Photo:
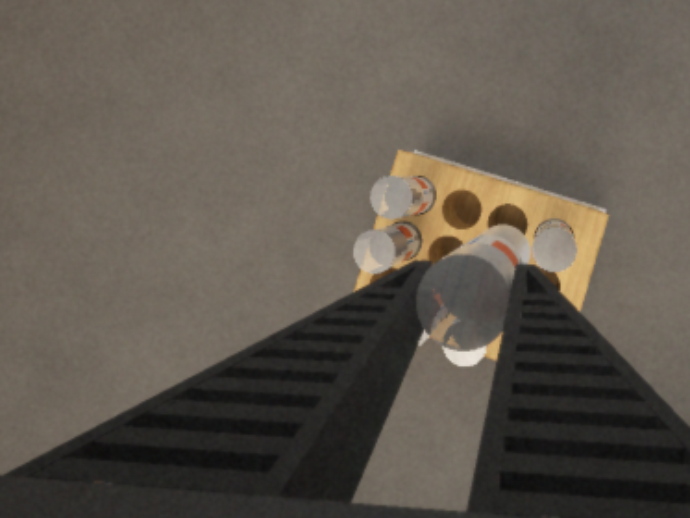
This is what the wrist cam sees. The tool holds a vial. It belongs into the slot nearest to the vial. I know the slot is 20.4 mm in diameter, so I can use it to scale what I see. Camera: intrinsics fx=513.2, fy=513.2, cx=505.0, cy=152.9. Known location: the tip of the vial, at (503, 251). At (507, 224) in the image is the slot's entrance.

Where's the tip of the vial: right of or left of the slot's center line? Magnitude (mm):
5.7 mm right

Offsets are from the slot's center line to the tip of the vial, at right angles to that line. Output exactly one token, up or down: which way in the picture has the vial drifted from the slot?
down

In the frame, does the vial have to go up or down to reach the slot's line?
It has to go up in the frame.

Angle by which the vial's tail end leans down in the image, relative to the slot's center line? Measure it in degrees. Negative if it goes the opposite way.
0
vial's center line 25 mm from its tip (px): (494, 262)
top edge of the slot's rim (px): (507, 203)
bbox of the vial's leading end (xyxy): [479, 227, 527, 276]
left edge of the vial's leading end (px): (479, 251)
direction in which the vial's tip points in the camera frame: [0.10, 0.06, 0.99]
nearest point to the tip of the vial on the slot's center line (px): (486, 242)
